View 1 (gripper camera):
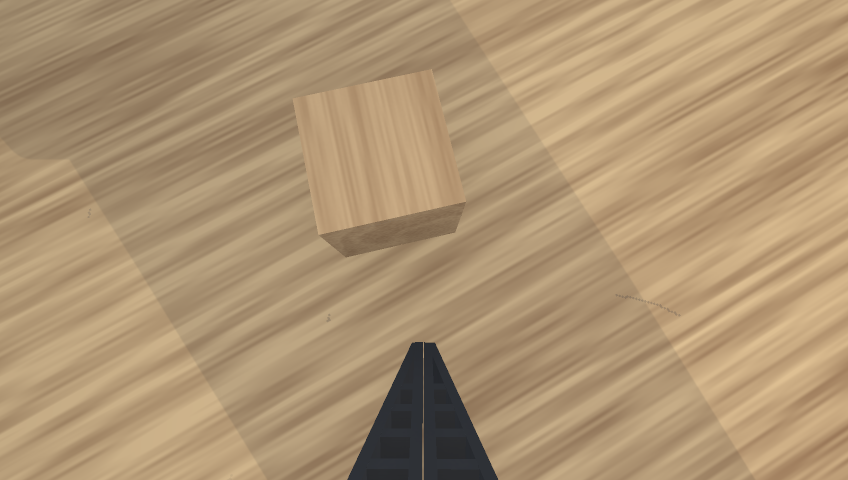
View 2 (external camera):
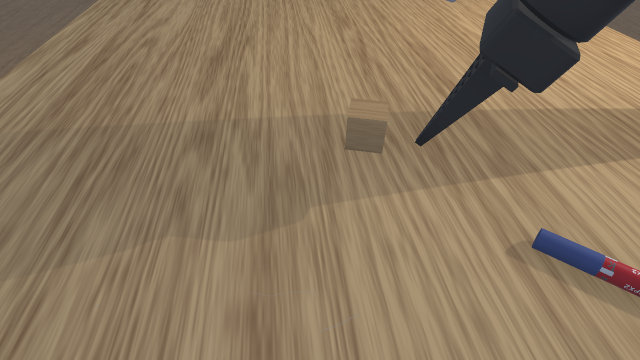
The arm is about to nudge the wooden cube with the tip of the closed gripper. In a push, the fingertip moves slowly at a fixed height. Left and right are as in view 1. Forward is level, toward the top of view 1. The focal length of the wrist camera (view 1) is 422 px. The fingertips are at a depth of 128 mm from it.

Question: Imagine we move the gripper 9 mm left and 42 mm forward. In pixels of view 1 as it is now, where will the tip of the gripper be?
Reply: (395, 218)

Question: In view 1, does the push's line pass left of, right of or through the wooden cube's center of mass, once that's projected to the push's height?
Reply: Through it

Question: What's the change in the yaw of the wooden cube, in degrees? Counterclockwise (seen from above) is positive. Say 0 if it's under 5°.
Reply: 0
